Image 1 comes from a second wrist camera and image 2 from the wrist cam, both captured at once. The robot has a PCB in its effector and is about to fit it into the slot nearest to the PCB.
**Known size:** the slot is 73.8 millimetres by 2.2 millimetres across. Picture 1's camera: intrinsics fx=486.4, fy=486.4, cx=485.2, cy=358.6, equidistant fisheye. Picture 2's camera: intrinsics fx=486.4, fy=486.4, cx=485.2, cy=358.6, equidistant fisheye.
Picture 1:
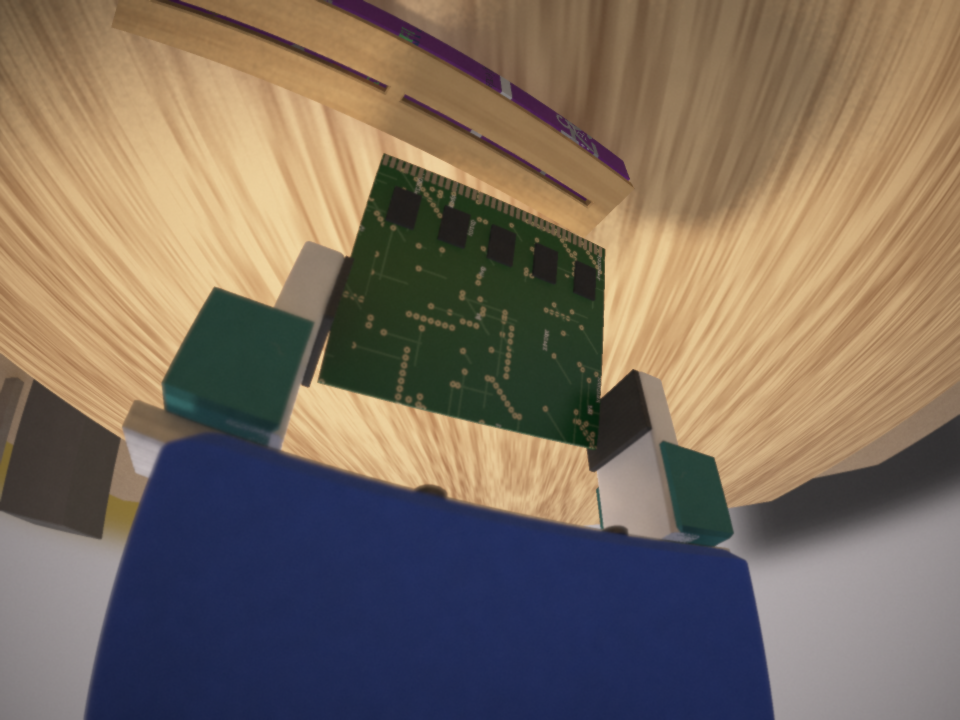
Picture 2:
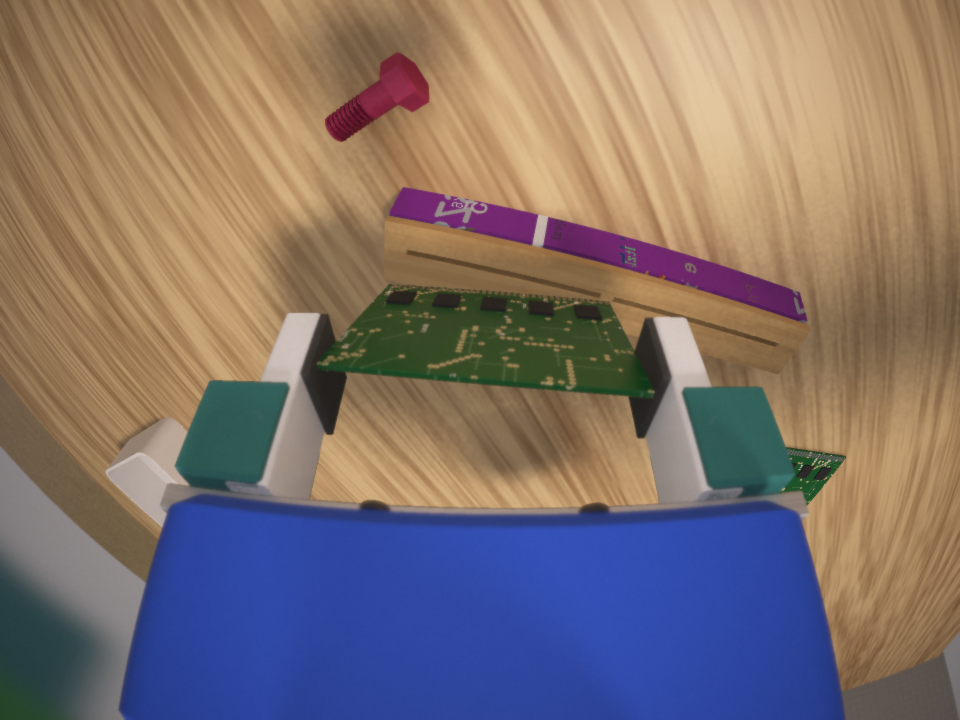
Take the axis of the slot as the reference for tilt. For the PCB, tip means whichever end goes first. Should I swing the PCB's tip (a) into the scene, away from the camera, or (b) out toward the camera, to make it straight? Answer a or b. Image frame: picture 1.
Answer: a
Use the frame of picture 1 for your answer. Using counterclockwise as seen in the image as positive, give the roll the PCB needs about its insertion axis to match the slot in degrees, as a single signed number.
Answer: -8
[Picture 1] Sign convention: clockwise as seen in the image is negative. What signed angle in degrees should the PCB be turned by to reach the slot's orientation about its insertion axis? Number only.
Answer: -8
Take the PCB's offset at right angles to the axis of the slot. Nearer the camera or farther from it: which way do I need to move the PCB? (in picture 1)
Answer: Nearer the camera.
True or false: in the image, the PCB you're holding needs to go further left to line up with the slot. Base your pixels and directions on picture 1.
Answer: False
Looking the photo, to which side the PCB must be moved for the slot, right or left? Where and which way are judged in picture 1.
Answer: Right
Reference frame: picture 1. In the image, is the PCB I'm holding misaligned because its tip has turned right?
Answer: Yes
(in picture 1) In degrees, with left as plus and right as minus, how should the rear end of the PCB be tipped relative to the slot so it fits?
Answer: -18°
